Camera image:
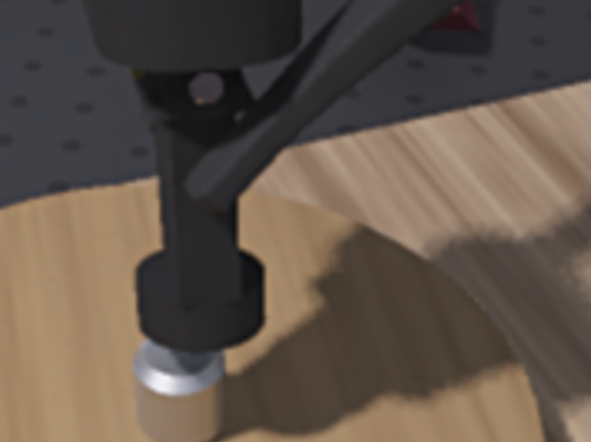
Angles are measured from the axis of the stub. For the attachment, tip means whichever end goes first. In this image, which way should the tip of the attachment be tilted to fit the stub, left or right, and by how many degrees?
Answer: Left, 2 degrees
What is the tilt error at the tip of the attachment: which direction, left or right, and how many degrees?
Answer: Right, 2°
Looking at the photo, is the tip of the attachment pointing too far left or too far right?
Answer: It's pointing too far right.
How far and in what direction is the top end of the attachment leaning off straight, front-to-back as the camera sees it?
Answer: 12° away from the camera
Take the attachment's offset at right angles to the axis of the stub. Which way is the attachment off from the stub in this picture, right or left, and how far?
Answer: Right, 3.9 mm
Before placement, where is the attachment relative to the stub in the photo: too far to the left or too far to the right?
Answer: It's too far to the right.
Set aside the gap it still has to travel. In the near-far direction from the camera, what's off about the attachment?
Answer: It's too near the camera.
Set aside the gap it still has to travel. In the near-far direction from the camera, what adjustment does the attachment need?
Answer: Move it farther from the camera.
